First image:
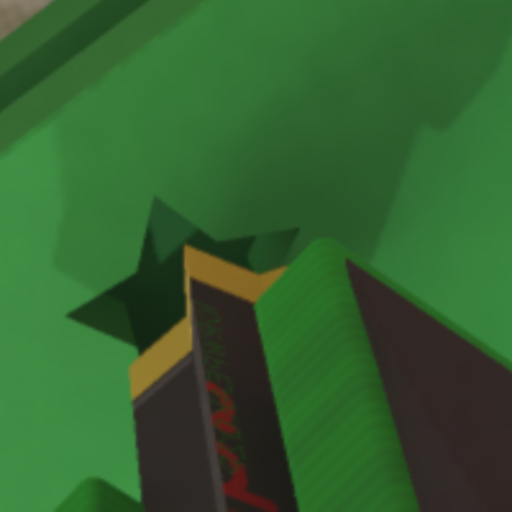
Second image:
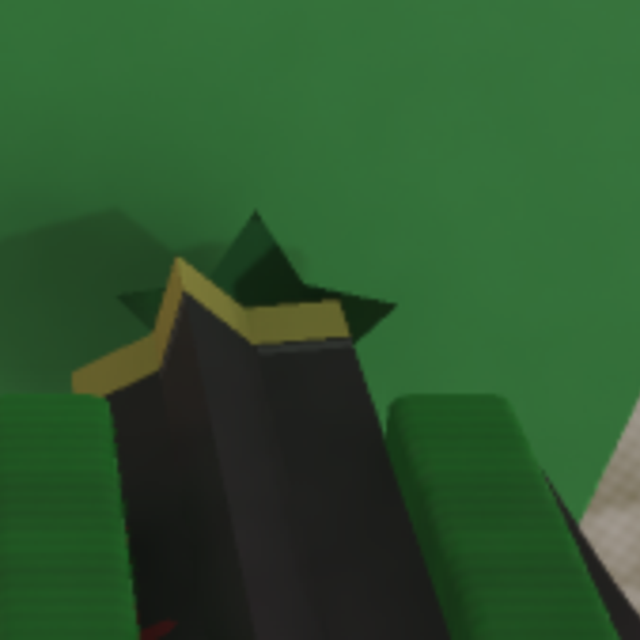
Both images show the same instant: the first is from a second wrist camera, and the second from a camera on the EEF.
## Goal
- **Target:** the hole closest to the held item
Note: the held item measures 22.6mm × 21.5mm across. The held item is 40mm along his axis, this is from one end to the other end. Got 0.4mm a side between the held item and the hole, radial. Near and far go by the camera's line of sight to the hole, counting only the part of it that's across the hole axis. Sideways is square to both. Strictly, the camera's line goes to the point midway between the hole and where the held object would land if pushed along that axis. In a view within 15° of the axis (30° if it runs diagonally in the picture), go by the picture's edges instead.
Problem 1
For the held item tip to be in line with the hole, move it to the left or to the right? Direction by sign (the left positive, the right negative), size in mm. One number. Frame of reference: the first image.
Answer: 4.3
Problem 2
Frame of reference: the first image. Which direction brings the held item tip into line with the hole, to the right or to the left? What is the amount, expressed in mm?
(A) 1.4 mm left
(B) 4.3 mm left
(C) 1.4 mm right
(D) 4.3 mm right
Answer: B
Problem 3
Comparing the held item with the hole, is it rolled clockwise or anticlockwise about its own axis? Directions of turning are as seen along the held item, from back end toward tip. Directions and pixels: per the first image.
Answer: anticlockwise
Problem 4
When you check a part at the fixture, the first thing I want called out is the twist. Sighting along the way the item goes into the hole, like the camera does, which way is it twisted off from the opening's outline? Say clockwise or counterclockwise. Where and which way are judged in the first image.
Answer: counterclockwise
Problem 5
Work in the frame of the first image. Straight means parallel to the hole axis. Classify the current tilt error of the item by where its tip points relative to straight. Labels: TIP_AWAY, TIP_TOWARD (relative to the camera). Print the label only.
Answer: TIP_TOWARD
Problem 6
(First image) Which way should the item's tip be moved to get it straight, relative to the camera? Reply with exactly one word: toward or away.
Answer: away
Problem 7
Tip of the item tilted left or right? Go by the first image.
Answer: Right
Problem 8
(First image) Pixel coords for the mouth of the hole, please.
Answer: (194, 305)
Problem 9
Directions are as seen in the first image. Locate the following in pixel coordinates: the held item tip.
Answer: (252, 327)
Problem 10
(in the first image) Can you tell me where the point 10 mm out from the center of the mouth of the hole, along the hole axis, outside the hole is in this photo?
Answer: (218, 370)
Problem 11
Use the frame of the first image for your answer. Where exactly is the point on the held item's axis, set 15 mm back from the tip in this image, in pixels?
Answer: (277, 448)
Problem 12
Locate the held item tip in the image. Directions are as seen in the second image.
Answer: (213, 363)
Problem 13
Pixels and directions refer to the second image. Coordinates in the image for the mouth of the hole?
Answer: (255, 339)
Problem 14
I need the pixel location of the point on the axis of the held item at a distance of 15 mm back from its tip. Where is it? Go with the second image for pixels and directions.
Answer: (242, 496)
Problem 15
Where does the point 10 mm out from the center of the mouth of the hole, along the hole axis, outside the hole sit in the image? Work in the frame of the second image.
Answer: (261, 415)
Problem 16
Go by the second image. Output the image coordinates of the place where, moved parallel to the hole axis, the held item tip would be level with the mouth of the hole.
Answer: (211, 316)
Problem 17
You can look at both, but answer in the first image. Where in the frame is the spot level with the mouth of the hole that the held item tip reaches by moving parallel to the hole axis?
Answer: (235, 286)
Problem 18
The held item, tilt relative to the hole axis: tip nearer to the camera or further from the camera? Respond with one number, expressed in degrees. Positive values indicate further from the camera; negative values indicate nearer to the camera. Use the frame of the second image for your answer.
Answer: -3
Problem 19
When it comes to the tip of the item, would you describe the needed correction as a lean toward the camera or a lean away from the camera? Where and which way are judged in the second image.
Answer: Away
